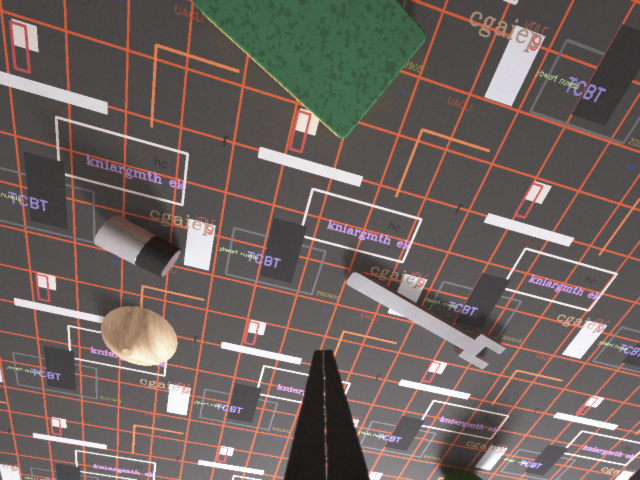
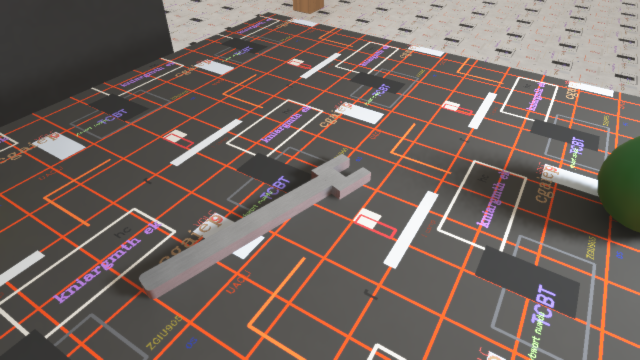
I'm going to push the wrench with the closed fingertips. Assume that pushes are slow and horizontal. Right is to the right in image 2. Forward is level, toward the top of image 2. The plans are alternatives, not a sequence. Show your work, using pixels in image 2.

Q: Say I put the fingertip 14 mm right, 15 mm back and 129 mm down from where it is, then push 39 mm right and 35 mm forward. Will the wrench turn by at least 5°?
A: Center of mass: [276, 212]
Path: [61, 335] to [163, 277]
The line of the push goes through the center of mass.
That leaves almost no lever to turn it.
Answer: No

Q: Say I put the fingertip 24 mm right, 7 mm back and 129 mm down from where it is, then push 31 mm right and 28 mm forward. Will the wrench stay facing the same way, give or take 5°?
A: Center of mass: [276, 212]
Path: [89, 319] to [166, 275]
The line of the push goes through the center of mass.
That leaves almost no lever to turn it.
Answer: Yes
